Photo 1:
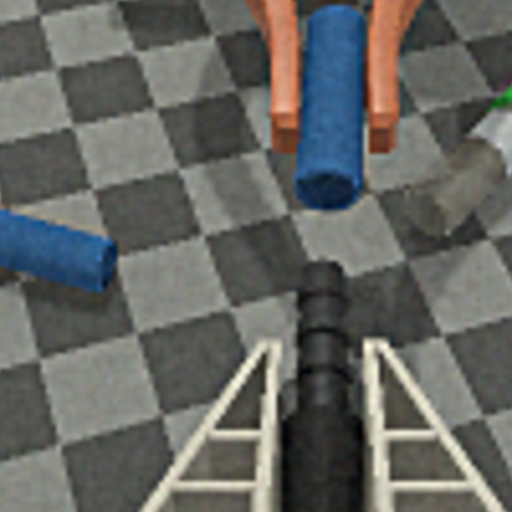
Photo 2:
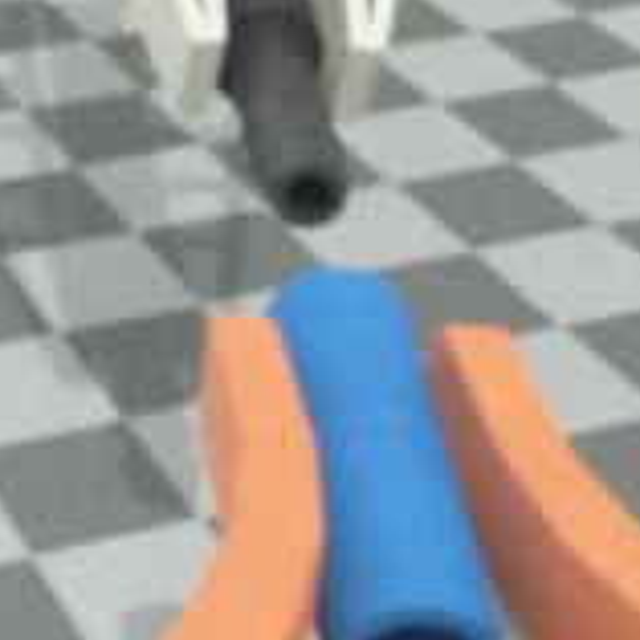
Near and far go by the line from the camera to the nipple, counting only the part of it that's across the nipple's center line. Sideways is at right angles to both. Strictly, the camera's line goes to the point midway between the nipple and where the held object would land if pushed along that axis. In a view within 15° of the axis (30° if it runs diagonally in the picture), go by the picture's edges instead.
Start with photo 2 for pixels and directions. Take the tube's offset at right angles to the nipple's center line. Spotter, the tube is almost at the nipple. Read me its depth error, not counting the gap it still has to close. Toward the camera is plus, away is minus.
-1 mm
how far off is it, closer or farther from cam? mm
farther, 1 mm
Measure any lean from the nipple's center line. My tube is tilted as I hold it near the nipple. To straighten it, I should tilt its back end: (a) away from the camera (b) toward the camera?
a
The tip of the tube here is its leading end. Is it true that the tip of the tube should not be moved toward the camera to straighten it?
No
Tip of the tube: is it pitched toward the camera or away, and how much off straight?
Away, 2°
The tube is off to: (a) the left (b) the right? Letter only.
a
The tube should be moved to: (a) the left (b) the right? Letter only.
b
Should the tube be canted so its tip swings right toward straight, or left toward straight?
Left
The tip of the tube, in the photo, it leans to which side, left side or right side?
right
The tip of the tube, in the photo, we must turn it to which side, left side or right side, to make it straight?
left
